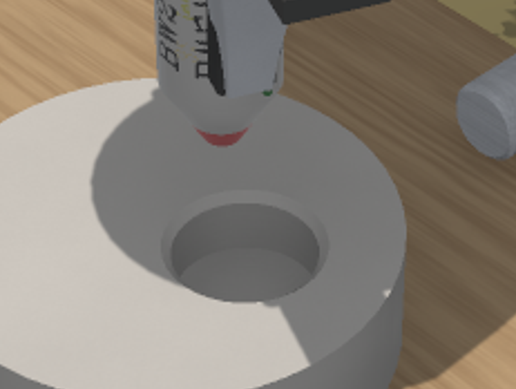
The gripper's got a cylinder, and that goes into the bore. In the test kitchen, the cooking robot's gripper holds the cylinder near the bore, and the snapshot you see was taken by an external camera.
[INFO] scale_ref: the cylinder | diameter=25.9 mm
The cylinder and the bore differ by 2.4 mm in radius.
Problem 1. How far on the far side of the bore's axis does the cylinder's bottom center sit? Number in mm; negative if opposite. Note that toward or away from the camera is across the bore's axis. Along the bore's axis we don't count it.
20
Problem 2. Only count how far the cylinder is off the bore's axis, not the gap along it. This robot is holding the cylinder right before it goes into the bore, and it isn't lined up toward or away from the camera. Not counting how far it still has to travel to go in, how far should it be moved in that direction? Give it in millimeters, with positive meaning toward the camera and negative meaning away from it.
+20 mm
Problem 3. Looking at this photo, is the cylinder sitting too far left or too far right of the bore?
It's sitting too far left.
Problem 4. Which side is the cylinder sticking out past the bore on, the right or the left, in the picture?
left
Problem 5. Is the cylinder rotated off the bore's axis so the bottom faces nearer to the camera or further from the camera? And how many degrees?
0°
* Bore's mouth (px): (245, 244)
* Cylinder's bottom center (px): (222, 133)
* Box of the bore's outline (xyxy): [170, 196, 318, 295]
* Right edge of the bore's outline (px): (319, 243)
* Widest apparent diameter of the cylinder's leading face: 40 px
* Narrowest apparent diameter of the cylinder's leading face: 26 px
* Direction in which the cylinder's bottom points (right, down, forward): [-0.05, 0.74, 0.67]
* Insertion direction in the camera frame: [-0.05, 0.74, 0.67]
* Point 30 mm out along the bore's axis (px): (243, 133)
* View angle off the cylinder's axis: 50°
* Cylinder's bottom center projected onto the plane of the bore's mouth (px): (223, 182)
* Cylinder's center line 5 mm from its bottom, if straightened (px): (221, 114)
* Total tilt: 0°
